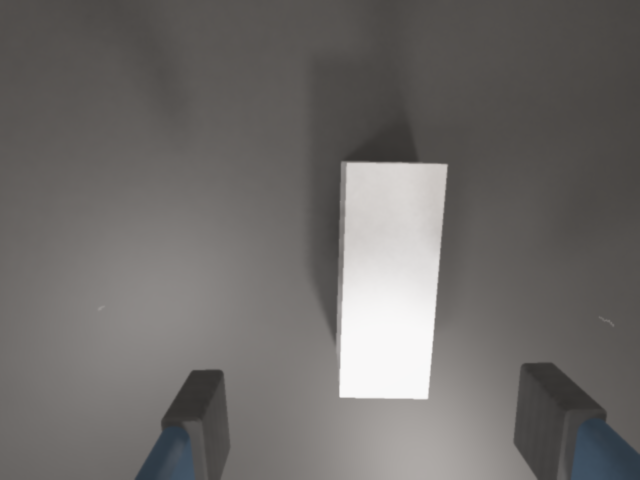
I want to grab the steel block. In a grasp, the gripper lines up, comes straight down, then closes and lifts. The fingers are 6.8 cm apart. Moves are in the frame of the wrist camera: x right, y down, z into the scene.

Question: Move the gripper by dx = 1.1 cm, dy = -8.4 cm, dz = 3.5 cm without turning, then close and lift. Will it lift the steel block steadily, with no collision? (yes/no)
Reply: no

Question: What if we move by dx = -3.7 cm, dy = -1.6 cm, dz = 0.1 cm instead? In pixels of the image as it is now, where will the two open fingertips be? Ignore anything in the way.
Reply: [72, 341] and [356, 335]

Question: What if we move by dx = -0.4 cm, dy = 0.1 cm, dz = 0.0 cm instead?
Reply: [210, 415] and [498, 410]

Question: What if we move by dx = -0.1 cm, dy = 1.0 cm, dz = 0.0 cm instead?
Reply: [221, 453] and [509, 448]

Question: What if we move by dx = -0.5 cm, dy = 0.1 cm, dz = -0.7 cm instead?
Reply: [195, 429] and [509, 423]

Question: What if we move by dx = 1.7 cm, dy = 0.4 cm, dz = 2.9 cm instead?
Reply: [304, 380] and [522, 376]

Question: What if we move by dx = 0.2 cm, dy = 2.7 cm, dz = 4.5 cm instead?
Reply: [264, 428] and [456, 425]
